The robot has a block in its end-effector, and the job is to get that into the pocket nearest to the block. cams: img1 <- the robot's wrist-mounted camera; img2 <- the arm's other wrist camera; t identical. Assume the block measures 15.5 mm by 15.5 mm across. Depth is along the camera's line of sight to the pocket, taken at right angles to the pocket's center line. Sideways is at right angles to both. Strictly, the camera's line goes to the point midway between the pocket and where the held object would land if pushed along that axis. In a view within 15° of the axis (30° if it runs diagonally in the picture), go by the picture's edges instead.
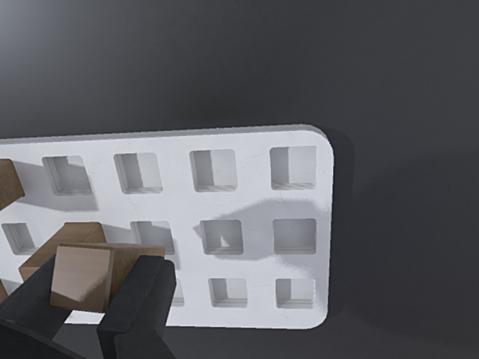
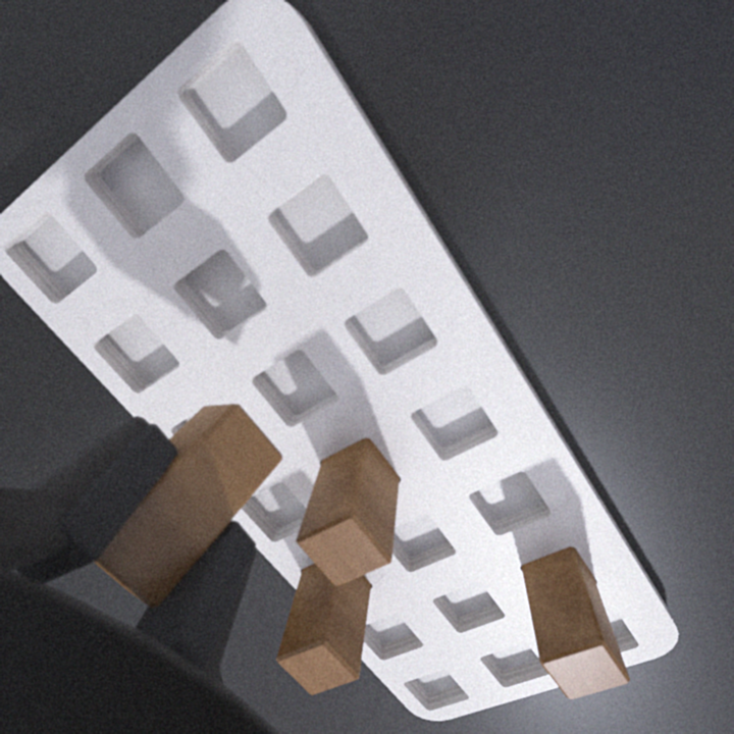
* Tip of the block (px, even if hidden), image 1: (142, 267)
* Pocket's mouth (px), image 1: (152, 238)
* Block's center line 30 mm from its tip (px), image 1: (90, 276)
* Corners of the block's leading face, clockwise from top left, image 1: (125, 245), (164, 248), (159, 290), (120, 287)
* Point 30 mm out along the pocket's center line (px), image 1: (122, 291)
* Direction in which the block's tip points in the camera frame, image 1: [0.16, 0.17, 0.97]
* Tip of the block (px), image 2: (244, 429)
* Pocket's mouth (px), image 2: (294, 389)
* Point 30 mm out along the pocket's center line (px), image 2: (257, 462)
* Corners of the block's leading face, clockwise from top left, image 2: (208, 406), (239, 403), (282, 454), (249, 452)
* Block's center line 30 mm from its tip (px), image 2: (128, 552)
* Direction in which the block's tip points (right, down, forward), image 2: [0.53, -0.64, 0.55]
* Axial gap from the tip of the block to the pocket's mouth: 22.0 mm
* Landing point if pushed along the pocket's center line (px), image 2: (273, 381)
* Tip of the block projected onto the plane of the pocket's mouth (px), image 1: (162, 231)

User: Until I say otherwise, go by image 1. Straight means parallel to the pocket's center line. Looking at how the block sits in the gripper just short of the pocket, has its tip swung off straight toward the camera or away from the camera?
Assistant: Its tip has swung 28.7° away from the camera.

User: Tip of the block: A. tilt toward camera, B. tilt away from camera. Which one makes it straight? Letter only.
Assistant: A

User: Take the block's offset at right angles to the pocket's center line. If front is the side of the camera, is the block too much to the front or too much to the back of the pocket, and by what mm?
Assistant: Too much to the front, 5.1 mm.

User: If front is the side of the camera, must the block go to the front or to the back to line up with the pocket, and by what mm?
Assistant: To the back, 5.1 mm.

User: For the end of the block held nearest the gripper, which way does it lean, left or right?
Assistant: left

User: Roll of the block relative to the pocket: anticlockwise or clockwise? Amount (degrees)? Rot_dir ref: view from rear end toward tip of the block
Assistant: Clockwise, 3.6 degrees

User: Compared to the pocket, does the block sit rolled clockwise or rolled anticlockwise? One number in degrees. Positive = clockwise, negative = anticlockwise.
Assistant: 3.6
